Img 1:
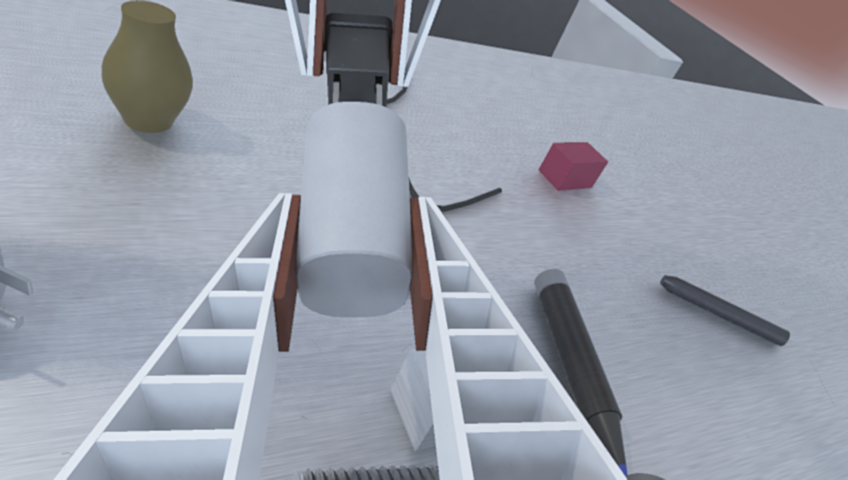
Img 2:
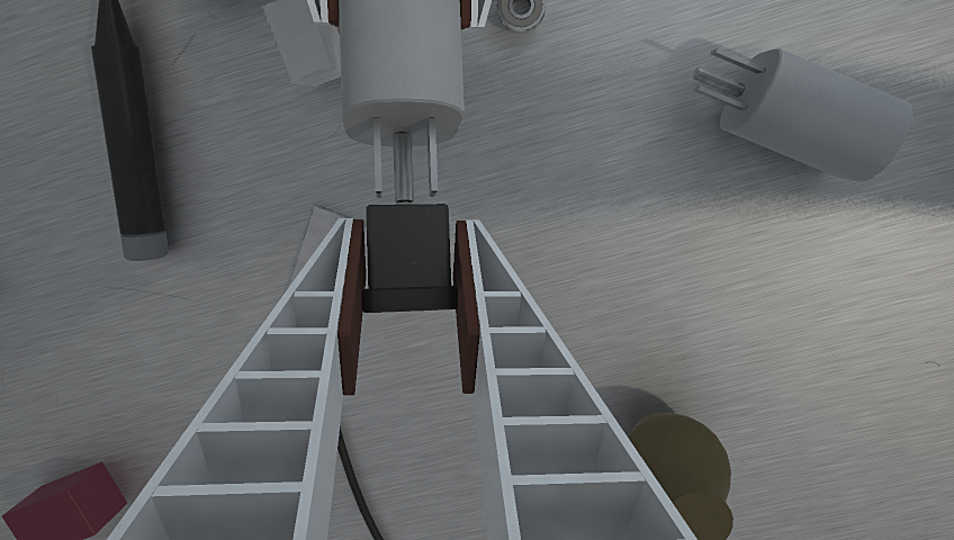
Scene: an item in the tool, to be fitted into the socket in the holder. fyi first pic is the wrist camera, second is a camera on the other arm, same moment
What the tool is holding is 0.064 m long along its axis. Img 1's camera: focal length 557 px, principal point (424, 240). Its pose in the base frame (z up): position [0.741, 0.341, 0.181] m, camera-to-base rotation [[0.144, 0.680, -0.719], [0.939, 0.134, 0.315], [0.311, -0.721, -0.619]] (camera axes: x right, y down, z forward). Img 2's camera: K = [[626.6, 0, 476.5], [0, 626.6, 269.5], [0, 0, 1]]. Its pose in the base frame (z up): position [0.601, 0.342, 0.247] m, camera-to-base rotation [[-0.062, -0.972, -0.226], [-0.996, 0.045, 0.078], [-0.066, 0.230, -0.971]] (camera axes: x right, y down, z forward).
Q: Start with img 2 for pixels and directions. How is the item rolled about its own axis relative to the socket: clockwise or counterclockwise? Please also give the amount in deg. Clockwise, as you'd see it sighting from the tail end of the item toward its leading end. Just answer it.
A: 0°
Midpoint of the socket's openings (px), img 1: (357, 95)
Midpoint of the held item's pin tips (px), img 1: (357, 102)
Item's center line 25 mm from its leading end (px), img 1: (356, 166)
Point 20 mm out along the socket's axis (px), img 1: (356, 145)
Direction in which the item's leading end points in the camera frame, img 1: [-0.05, -0.86, 0.51]
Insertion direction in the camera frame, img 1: [-0.05, -0.86, 0.51]
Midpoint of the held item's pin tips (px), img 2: (405, 199)
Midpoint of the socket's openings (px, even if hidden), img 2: (406, 211)
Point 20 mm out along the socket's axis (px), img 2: (403, 129)
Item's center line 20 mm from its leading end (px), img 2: (402, 117)
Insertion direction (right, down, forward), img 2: [0.04, 1.00, -0.06]
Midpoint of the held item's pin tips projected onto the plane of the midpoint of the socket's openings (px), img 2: (406, 211)
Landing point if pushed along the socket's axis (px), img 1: (357, 95)
